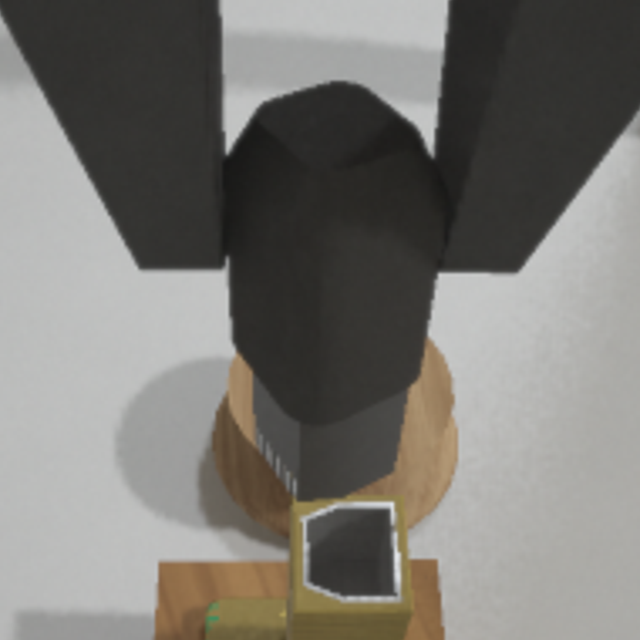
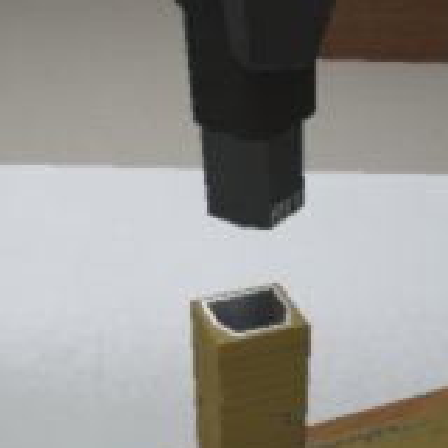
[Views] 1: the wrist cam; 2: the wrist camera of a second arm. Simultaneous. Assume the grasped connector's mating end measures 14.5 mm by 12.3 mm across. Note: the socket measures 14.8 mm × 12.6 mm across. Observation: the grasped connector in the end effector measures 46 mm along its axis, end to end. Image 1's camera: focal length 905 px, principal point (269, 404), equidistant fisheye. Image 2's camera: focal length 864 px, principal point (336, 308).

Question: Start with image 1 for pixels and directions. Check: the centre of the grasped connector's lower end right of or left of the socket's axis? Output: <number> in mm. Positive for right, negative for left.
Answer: -6

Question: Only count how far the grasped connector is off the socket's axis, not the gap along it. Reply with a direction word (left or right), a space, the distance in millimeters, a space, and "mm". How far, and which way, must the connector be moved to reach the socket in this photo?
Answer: right 6 mm

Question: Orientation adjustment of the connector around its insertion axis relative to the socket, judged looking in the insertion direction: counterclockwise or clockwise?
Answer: clockwise

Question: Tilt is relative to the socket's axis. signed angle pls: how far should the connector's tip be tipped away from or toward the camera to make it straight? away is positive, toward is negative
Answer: +3°

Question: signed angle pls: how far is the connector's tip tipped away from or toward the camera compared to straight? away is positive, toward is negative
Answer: -3°

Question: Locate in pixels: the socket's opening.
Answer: (350, 550)

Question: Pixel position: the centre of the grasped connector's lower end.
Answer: (319, 452)

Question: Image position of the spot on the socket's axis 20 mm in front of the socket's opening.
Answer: (362, 479)

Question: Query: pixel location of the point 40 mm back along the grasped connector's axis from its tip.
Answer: (334, 182)

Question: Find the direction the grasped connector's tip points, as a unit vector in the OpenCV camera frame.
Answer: [0.01, 0.64, 0.77]

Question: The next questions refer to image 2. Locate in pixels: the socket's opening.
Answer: (250, 311)

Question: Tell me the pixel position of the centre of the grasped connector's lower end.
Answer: (260, 209)

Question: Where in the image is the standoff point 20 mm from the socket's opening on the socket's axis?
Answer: (250, 224)

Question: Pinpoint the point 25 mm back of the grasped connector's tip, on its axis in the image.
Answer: (253, 73)

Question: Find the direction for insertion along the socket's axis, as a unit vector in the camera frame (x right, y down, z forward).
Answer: [-0.06, 0.83, 0.56]

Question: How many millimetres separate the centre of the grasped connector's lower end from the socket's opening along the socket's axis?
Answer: 26 mm

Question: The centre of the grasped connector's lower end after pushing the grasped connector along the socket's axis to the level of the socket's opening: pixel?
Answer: (259, 327)

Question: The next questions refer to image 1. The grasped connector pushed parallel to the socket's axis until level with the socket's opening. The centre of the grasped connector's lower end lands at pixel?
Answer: (311, 550)
